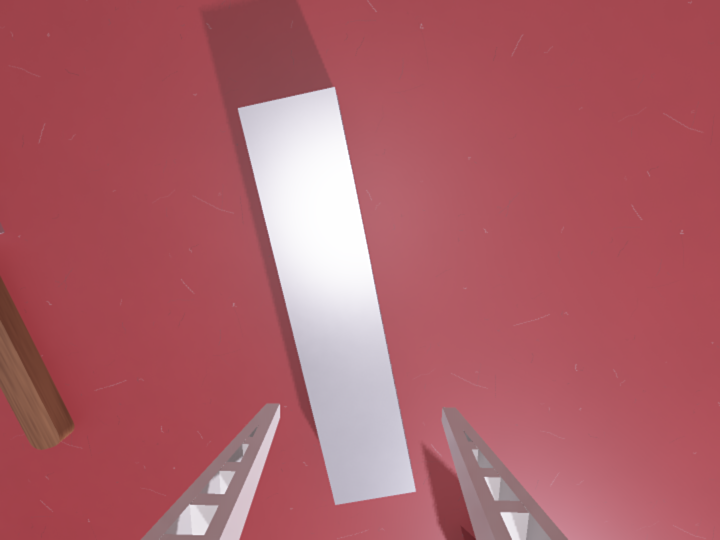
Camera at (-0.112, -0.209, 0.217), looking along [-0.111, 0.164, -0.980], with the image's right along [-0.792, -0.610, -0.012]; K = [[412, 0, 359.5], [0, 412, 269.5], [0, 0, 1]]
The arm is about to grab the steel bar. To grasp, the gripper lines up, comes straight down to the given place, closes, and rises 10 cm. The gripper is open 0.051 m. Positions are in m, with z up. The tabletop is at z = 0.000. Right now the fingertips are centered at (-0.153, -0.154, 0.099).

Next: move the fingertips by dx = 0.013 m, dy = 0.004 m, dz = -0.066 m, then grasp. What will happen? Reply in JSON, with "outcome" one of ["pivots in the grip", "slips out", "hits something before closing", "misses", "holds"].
{"outcome": "misses"}

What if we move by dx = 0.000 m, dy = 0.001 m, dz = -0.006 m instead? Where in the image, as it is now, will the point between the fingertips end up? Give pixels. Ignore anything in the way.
(359, 404)

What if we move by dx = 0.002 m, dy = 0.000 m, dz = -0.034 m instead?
(358, 364)
